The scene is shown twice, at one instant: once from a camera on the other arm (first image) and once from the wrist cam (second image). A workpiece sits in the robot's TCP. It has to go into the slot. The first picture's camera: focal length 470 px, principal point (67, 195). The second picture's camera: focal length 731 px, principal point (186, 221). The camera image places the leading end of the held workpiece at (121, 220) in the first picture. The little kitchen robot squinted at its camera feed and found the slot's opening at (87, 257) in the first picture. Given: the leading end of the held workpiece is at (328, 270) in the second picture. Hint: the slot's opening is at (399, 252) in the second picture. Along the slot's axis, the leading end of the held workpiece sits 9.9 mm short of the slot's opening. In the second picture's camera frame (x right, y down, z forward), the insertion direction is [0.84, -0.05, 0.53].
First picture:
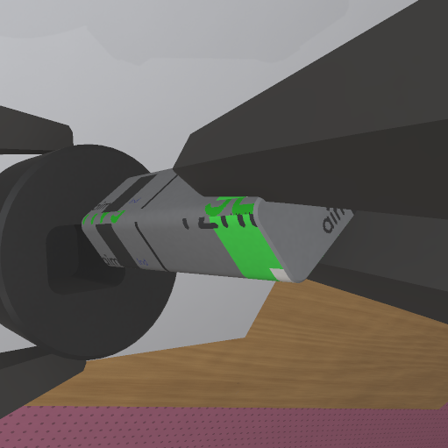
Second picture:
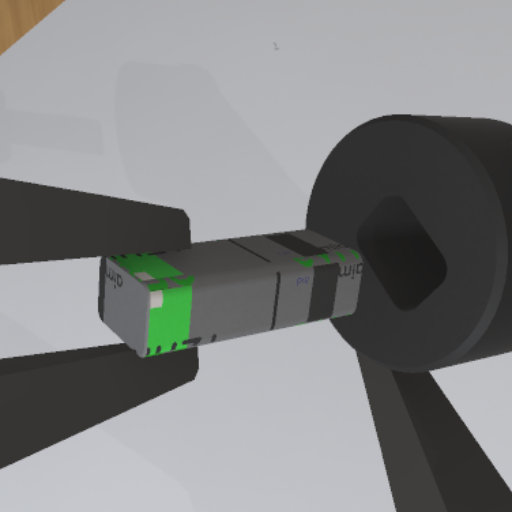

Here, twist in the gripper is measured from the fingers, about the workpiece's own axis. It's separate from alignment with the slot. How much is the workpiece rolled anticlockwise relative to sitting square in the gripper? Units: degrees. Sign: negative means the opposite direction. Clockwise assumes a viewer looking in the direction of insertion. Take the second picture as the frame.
-19
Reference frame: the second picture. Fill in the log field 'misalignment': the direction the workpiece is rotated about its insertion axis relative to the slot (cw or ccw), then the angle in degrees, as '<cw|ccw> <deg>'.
ccw 34
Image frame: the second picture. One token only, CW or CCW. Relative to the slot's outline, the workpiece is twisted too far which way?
CCW
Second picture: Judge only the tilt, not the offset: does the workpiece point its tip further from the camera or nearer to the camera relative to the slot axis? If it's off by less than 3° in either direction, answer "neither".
neither
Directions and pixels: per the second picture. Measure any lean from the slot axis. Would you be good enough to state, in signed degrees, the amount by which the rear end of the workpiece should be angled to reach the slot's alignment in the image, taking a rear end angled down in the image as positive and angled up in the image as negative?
-2°
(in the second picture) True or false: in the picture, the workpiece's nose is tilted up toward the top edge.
True
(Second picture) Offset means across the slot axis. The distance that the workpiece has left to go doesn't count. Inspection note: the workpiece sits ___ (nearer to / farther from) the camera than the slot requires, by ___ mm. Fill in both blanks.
Farther from, 7.8 mm
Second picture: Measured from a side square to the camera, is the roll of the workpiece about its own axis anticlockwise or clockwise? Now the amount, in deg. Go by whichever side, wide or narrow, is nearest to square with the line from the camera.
clockwise, 26°
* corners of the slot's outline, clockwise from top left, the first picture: (44, 227), (122, 220), (126, 285), (48, 297)
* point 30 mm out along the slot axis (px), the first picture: (183, 270)
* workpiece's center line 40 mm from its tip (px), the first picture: (302, 207)
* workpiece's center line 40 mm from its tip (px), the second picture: (127, 302)
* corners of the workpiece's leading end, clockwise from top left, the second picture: (302, 226), (365, 254), (355, 318), (295, 284)
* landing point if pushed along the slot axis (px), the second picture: (368, 265)
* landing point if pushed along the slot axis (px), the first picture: (95, 220)
